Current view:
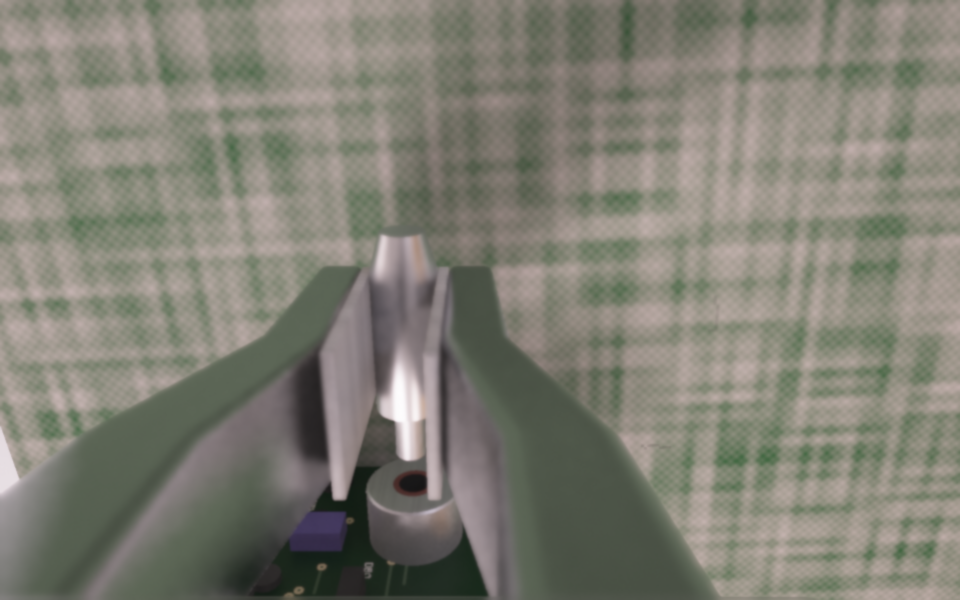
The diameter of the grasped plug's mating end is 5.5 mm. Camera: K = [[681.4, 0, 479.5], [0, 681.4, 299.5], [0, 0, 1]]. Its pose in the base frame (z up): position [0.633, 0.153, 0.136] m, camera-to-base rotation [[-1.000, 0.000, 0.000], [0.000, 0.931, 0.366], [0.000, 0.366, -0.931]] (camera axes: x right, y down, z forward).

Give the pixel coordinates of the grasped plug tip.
(411, 455)
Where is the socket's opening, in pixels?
(414, 483)
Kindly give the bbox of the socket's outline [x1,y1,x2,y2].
[398, 473, 429, 492]
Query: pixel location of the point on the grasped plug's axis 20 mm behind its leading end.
(407, 360)
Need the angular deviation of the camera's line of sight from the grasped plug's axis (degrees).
56
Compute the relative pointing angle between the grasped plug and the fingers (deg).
90
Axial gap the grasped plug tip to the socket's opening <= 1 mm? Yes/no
no
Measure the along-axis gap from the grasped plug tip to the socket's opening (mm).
8.2
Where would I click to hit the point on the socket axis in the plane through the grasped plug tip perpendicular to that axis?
(412, 447)
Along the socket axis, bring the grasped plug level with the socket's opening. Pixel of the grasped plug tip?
(413, 491)
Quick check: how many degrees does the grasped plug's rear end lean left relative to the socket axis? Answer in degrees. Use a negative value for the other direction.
0
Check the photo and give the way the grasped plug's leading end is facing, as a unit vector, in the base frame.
[0.00, 1.00, 0.00]
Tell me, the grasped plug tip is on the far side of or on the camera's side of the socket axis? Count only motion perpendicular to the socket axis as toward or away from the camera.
camera's side
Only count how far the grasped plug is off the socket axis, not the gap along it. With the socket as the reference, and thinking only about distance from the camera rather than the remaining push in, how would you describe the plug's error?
Closer to the camera than the target
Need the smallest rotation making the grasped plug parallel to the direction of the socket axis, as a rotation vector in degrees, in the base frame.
[0, 0, 0]
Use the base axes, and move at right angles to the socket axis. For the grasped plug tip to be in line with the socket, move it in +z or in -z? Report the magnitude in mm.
2.5 mm -z
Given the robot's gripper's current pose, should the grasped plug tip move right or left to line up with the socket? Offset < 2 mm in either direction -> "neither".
neither
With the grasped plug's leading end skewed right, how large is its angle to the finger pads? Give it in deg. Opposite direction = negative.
0
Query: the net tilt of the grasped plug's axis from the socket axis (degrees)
0
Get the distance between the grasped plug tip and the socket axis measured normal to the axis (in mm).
2.5
